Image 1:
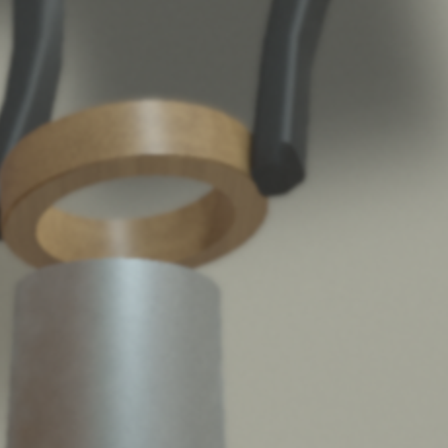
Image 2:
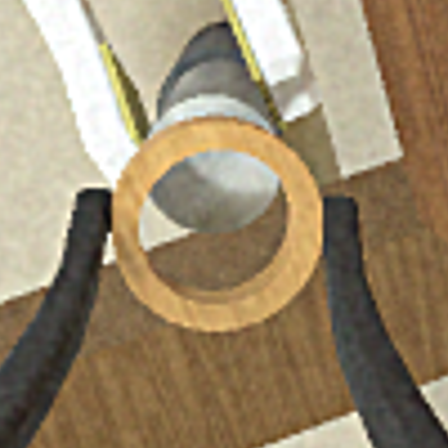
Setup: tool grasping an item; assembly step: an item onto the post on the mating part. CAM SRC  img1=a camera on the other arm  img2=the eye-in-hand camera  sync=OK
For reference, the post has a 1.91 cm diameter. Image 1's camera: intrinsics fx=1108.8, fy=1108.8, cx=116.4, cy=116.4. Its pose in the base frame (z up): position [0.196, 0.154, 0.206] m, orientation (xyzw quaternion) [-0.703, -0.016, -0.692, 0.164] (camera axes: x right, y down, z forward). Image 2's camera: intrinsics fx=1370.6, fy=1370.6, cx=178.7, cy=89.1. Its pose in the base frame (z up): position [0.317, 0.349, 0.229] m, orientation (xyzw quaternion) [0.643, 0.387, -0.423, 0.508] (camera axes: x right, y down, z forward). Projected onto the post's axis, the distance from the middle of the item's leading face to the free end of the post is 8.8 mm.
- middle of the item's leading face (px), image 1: [136, 226]
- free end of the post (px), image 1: [117, 294]
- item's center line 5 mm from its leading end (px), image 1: [131, 183]
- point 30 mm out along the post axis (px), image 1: [121, 19]
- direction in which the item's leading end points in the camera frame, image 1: [0.10, 0.84, -0.54]
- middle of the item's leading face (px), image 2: [212, 216]
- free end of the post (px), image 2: [211, 165]
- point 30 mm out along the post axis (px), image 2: [204, 205]
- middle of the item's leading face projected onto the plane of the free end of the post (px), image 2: [214, 204]
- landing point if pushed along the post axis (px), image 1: [135, 311]
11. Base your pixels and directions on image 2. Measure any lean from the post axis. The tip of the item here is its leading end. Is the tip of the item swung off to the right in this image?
No.
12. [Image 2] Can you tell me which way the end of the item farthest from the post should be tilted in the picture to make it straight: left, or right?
Left
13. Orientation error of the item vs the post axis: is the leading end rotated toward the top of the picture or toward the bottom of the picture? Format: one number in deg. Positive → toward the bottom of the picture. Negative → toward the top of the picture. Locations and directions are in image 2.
-3
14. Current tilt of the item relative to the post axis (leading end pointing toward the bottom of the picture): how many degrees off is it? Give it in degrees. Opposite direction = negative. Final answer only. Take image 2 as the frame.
-3
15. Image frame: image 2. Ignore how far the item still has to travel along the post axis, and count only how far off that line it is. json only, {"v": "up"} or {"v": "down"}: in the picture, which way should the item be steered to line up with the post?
{"v": "up"}
